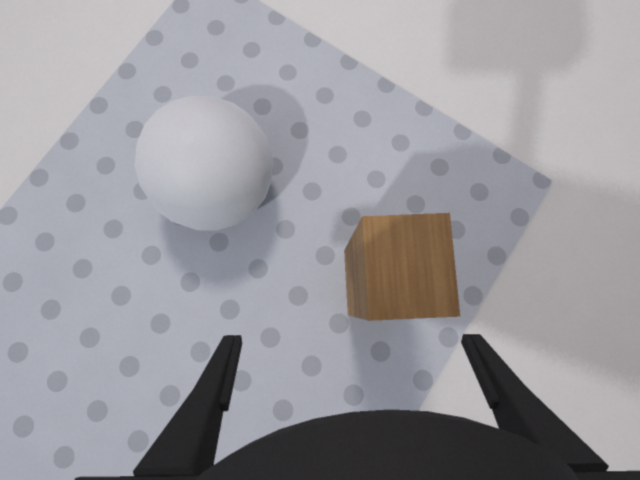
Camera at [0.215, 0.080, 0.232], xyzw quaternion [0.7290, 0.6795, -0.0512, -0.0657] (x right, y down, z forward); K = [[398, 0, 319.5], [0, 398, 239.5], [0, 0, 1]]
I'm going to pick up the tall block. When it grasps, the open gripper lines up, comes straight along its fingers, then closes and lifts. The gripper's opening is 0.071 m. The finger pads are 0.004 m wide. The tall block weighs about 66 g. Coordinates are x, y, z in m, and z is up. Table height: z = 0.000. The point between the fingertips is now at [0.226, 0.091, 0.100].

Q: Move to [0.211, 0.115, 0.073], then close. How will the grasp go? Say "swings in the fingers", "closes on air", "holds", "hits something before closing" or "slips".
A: holds

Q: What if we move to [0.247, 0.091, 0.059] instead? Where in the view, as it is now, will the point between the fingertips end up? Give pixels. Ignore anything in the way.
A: [347, 383]

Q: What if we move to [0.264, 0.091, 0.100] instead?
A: [362, 466]
